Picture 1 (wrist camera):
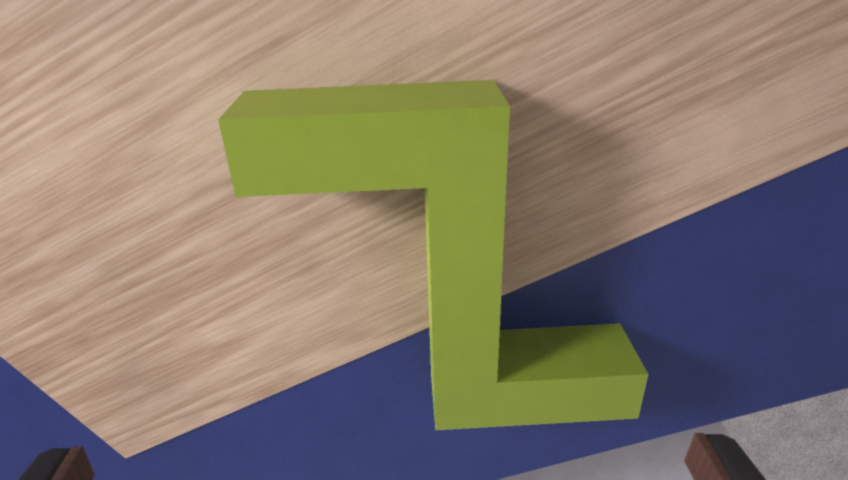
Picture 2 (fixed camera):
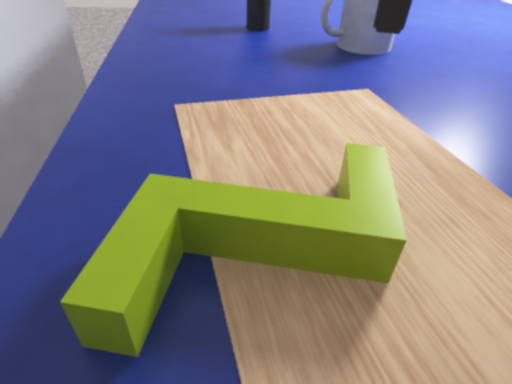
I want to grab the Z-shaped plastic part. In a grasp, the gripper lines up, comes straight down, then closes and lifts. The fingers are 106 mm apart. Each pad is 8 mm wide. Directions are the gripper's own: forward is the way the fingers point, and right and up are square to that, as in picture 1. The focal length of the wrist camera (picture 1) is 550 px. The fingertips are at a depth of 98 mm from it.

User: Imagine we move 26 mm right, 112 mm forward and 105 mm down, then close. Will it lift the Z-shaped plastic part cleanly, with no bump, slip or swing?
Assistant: No.
